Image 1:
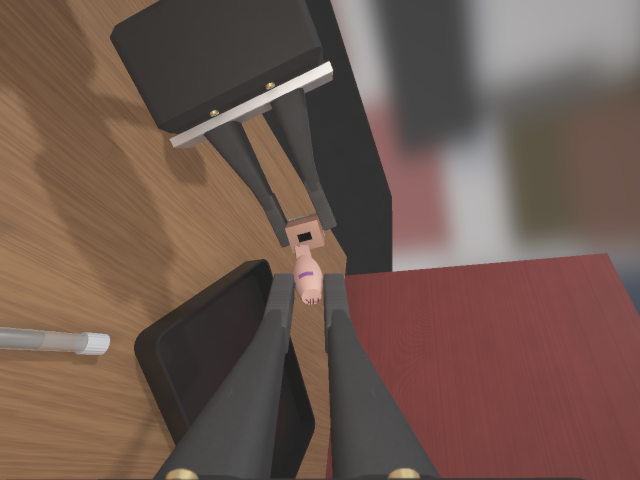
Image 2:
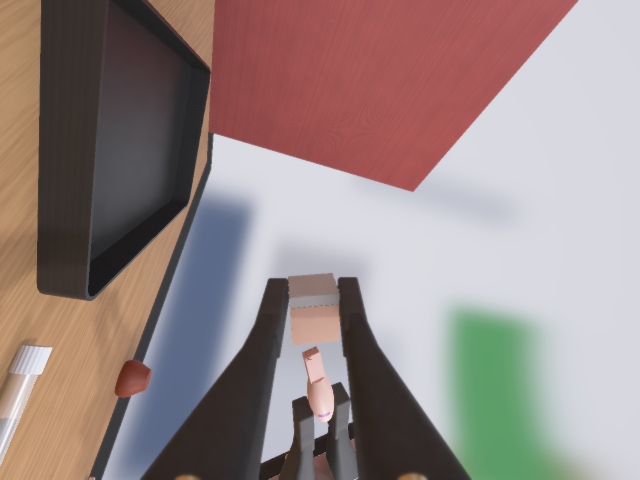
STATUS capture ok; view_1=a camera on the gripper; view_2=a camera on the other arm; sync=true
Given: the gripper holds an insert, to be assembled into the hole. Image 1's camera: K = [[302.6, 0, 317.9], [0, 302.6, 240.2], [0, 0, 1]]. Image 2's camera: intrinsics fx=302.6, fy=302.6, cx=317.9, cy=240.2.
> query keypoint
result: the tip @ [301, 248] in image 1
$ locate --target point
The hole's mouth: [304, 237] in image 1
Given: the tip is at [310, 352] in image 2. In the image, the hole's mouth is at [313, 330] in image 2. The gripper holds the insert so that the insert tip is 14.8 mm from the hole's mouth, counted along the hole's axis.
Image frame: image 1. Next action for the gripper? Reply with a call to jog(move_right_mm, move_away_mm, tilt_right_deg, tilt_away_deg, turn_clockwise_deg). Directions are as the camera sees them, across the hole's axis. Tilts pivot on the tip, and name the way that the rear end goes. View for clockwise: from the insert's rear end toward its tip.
jog(0.3, -2.3, -9, -1, -16)

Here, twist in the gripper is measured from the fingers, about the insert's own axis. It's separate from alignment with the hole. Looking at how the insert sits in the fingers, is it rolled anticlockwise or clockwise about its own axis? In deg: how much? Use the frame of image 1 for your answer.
0°

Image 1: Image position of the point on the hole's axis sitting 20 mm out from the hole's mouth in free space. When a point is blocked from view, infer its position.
[302, 247]

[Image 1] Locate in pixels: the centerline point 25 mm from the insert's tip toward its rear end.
[305, 267]

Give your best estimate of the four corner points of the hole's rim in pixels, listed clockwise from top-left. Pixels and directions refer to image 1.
[296, 235], [310, 231], [312, 239], [299, 242]

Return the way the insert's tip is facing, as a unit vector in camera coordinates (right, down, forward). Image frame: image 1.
[-0.13, -0.35, 0.93]

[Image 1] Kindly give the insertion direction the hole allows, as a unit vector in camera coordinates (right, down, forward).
[0.03, -0.30, 0.95]

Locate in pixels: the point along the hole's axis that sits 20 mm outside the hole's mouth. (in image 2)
[314, 363]

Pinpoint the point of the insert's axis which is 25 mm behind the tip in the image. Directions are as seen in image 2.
[318, 384]

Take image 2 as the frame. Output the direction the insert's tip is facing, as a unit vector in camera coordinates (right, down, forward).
[-0.14, -0.86, -0.49]

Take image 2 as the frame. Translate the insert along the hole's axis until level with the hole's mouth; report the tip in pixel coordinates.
[310, 327]

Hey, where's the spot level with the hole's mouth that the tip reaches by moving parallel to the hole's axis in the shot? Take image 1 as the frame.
[303, 240]

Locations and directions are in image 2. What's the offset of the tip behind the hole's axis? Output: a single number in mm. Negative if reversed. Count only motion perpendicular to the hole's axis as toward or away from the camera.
1.8

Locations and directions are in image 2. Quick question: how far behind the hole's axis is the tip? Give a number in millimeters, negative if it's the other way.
1.8
